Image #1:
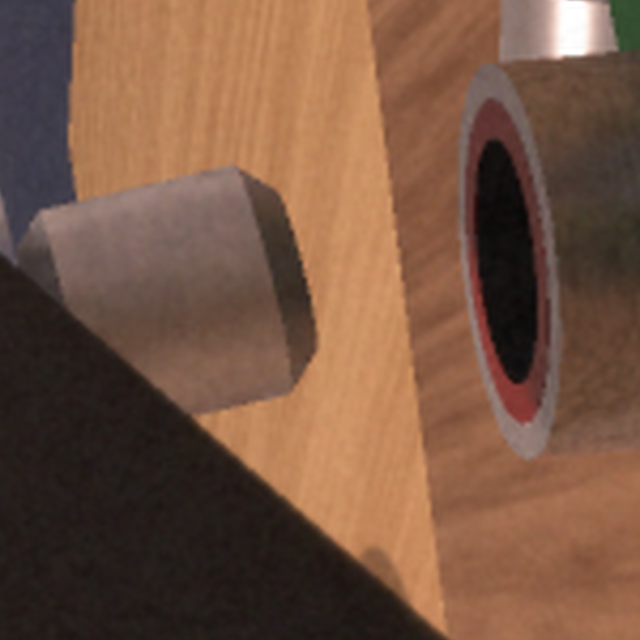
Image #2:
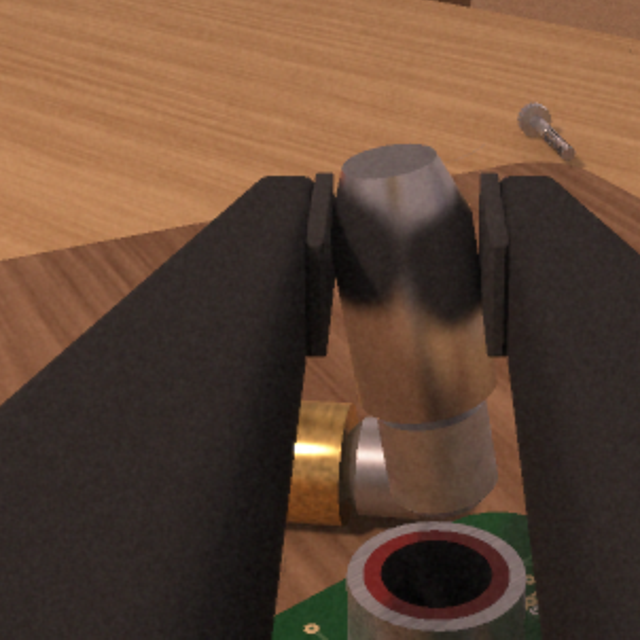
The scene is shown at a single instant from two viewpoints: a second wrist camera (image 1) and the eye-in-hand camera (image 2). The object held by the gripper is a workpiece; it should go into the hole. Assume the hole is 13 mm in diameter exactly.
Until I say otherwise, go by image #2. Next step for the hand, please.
Swing the workpiece's rear end 9 degrees to the right, pivoting on its tip. Shift the workpiece 1.0 mm to the left and 1.2 mm away from the viewer. Then push it straight in.
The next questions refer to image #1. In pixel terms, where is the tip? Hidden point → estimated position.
(295, 270)
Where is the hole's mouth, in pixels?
(505, 261)
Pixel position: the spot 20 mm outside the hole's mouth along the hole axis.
(124, 295)
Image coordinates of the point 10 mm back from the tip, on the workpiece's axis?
(107, 315)
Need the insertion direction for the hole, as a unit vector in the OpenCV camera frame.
[1.00, -0.09, -0.03]
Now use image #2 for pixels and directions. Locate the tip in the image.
(446, 495)
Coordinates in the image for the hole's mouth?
(436, 573)
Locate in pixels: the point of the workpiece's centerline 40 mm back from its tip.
(390, 167)
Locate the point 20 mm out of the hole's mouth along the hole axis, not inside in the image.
(437, 421)
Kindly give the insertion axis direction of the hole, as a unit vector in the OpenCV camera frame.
[0.00, 0.95, 0.32]
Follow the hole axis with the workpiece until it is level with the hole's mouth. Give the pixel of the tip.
(445, 579)
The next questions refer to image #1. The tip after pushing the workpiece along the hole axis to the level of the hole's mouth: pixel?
(511, 251)
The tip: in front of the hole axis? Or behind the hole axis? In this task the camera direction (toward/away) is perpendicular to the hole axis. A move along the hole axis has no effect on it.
In front
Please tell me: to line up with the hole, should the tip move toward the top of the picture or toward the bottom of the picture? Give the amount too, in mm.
Down, 0.5 mm
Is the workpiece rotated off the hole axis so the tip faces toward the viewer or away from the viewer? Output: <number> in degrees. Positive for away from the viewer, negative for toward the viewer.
-3
